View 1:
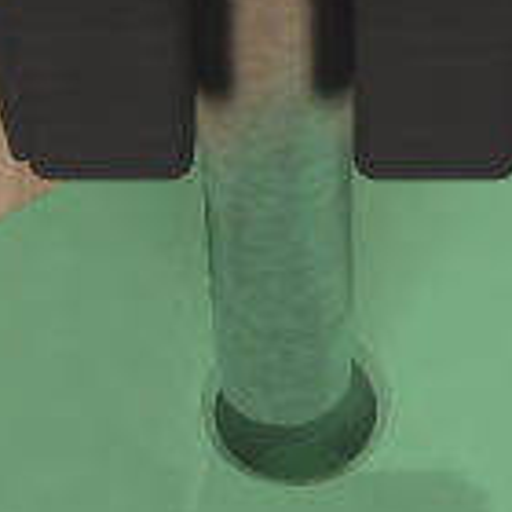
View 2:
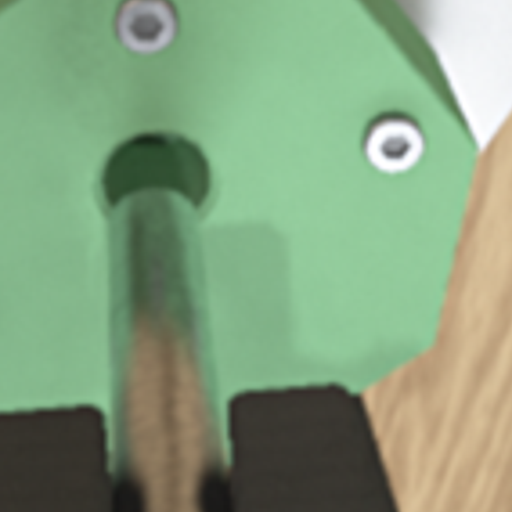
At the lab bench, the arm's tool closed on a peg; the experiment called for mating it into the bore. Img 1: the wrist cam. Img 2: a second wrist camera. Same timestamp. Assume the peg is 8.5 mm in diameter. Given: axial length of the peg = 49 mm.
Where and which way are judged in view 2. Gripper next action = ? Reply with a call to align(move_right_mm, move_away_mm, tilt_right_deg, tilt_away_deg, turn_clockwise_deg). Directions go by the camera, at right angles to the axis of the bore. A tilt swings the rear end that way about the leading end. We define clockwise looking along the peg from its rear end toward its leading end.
align(0.6, -0.7, 0, 0, 0)
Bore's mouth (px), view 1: (295, 402)
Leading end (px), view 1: (284, 366)
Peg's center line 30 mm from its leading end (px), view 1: (274, 76)
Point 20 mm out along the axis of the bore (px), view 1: (289, 227)
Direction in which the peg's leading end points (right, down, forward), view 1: [0.00, 0.56, 0.83]
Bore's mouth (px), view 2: (157, 185)
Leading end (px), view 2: (153, 227)
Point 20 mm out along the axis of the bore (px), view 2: (167, 328)
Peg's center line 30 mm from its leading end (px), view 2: (170, 486)
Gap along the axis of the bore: 5.5 mm
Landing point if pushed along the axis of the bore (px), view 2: (151, 192)
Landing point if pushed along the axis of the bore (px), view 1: (285, 411)
